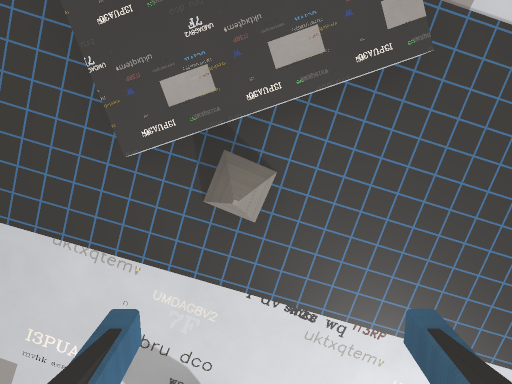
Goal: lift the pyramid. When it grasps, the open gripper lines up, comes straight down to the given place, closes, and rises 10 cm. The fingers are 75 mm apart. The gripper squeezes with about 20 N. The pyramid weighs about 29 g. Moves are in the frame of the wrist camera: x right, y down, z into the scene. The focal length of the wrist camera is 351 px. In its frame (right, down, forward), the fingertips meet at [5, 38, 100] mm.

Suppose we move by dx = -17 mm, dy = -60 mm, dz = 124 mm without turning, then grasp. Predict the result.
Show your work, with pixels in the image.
Open fingertips: [178, 157] and [295, 157]
Their height above the table: 33 mm
Way in: clear.
Between the pads: nothing. They close 10 mm to the side of it.
Answer: The fingers miss it, and close on air.

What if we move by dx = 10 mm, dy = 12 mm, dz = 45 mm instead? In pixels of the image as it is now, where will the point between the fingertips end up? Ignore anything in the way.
[292, 314]

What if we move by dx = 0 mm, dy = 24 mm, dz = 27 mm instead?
[268, 363]

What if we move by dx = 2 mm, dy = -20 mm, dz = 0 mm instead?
[280, 255]
